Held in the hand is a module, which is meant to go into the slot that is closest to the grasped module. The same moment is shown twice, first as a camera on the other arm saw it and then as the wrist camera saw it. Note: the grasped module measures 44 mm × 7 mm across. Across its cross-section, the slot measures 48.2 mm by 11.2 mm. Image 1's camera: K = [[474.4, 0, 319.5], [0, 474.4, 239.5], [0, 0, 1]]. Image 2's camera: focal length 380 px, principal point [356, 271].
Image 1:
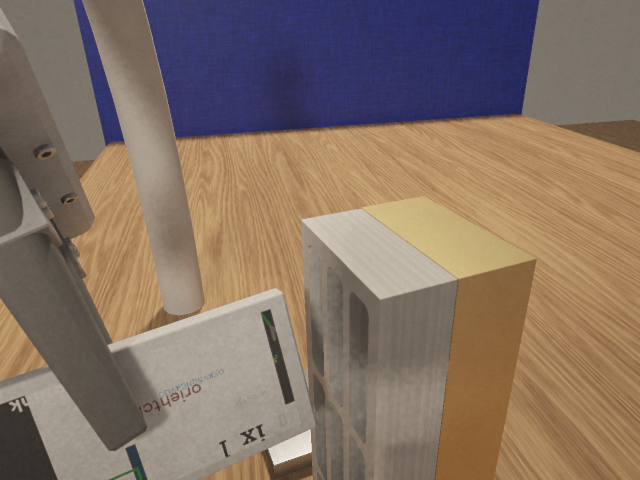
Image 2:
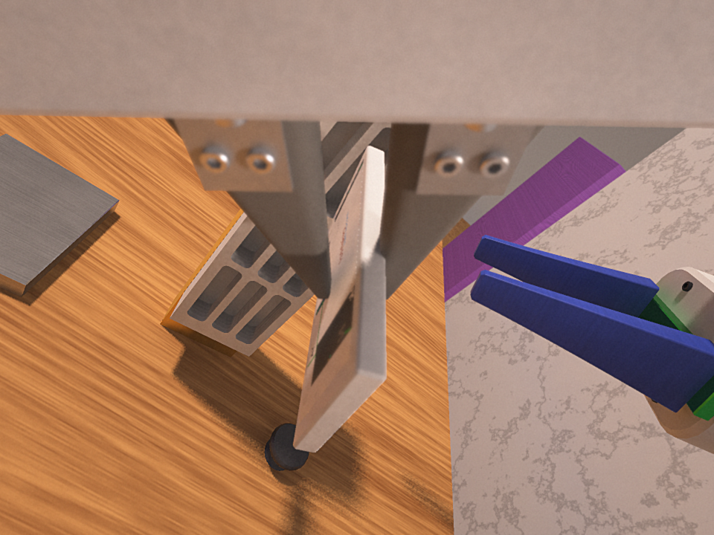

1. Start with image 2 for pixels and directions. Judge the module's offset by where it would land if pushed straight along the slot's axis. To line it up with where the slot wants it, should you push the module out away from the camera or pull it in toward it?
Pull in
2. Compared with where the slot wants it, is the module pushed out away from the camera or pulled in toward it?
Pushed out
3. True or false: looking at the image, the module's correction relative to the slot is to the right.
True
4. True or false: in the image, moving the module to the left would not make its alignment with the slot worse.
False
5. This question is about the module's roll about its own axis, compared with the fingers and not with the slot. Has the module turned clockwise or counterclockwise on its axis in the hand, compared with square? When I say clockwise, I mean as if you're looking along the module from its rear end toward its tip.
clockwise
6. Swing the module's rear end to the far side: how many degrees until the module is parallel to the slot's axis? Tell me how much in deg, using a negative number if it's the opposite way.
-6
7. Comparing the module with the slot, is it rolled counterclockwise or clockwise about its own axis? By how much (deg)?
counterclockwise, 17°
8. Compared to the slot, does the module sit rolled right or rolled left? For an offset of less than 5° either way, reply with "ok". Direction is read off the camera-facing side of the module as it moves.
left
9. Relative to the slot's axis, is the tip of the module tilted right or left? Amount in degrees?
right, 1°
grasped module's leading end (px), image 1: [297, 357]
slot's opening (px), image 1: [335, 340]
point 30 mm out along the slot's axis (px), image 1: [239, 367]
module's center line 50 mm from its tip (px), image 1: [125, 426]
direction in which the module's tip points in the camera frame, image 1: [0.90, -0.28, 0.33]
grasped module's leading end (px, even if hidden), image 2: [353, 194]
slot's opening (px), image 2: [358, 176]
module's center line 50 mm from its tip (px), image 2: [345, 283]
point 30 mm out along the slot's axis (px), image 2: [356, 212]
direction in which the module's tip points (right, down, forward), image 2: [0.05, -0.70, 0.71]
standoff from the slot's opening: 12.4 mm
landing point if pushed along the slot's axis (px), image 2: [354, 180]
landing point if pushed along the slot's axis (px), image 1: [335, 346]
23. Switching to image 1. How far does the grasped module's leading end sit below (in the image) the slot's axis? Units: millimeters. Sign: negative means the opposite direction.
+2.0
